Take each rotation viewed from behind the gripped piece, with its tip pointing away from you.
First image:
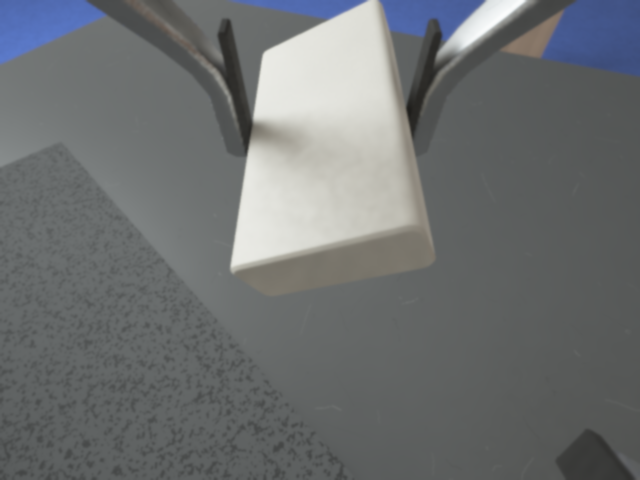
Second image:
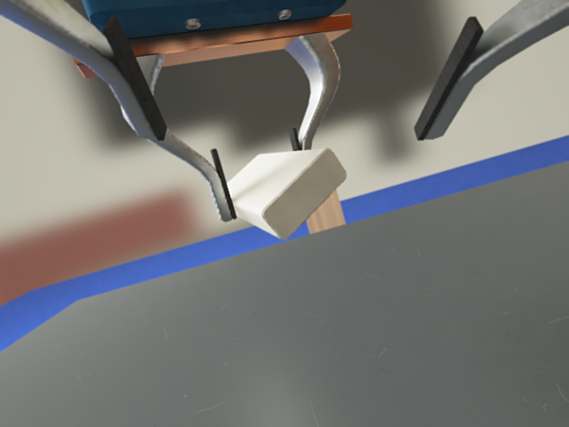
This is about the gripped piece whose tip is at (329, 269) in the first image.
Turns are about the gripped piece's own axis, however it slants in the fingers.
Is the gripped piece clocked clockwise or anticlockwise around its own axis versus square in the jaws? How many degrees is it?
clockwise, 25°

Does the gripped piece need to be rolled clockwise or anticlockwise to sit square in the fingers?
anticlockwise
